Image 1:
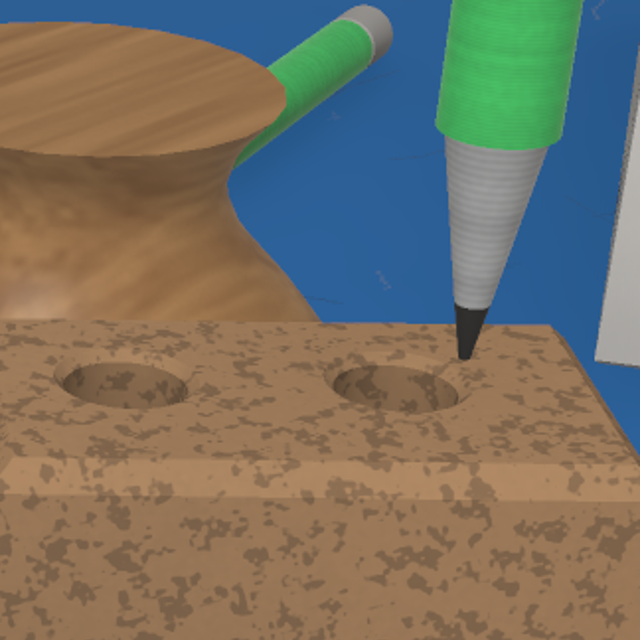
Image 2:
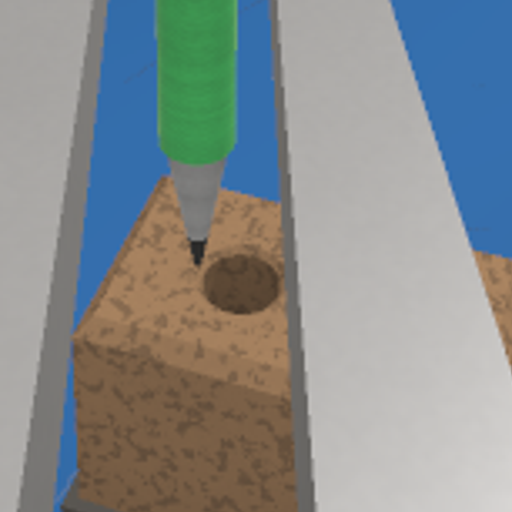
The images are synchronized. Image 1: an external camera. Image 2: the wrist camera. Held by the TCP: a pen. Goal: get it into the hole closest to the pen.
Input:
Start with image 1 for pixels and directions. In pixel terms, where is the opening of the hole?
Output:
[396, 381]
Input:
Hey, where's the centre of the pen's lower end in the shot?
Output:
[464, 357]
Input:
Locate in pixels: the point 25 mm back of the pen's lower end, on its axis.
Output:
[510, 44]
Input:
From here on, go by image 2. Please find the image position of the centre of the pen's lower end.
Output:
[197, 263]
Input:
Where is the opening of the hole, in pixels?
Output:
[241, 278]
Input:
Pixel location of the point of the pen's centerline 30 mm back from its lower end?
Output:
[196, 56]
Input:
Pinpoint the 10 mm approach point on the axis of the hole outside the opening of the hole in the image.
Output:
[241, 212]
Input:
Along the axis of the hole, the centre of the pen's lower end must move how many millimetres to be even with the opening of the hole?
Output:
1.6 mm
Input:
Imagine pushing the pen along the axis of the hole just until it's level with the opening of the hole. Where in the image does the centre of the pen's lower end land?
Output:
[197, 273]
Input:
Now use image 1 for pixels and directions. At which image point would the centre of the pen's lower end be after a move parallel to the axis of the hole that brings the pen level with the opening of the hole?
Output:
[461, 376]
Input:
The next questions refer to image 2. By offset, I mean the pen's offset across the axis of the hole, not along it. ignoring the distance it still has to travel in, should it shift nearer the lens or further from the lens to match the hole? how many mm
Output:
nearer the lens, 0.7 mm
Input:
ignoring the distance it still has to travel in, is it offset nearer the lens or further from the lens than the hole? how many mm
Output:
further from the lens, 0.7 mm
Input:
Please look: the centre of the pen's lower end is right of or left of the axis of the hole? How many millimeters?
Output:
left, 5.2 mm
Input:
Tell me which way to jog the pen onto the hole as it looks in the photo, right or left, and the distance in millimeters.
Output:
Right, 5.2 millimeters
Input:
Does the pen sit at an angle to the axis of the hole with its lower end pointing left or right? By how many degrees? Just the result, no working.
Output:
0°
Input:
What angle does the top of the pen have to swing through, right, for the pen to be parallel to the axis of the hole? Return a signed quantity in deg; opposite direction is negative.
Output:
0
